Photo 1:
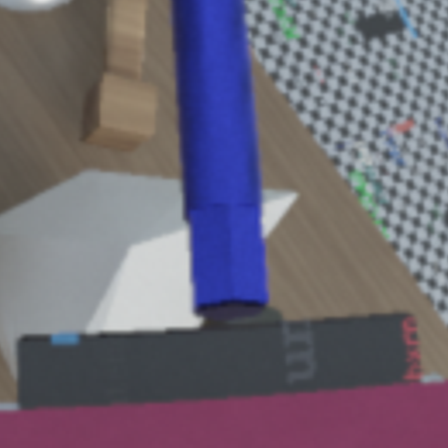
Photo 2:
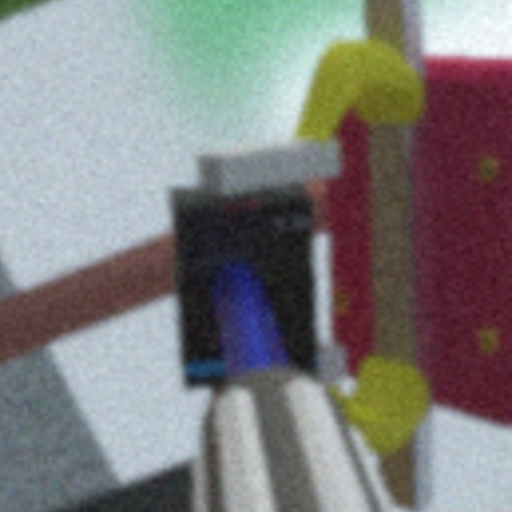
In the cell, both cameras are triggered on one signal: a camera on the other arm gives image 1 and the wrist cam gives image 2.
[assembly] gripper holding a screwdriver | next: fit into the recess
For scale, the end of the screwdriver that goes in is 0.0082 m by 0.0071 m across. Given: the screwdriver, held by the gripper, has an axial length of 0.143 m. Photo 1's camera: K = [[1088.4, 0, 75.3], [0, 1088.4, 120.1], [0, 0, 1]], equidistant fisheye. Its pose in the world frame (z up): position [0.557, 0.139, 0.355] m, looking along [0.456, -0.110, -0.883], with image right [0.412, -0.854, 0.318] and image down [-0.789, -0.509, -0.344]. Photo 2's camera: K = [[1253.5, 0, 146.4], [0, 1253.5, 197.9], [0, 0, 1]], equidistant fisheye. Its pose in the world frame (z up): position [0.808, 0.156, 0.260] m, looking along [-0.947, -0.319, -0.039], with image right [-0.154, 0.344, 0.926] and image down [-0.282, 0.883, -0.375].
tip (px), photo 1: (230, 313)
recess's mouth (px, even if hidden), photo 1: (195, 354)
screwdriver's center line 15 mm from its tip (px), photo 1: (220, 169)
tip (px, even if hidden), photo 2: (236, 283)
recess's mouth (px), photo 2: (223, 298)
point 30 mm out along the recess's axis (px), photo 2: (238, 347)
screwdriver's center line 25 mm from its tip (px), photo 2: (244, 318)
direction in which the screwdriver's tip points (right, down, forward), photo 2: [0.02, -0.15, 0.99]
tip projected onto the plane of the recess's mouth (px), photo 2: (234, 278)
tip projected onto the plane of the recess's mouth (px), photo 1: (232, 348)
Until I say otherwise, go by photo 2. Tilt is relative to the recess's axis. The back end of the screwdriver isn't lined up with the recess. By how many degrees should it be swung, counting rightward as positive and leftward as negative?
+2°
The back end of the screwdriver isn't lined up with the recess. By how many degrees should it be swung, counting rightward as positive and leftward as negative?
+2°
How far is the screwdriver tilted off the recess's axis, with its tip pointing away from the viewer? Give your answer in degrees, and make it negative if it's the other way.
2
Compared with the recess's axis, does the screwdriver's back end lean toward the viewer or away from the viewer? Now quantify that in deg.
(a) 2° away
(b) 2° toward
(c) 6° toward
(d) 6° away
b
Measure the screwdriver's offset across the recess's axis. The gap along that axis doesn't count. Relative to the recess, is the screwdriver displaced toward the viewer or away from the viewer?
Toward the viewer
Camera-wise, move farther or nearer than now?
Farther
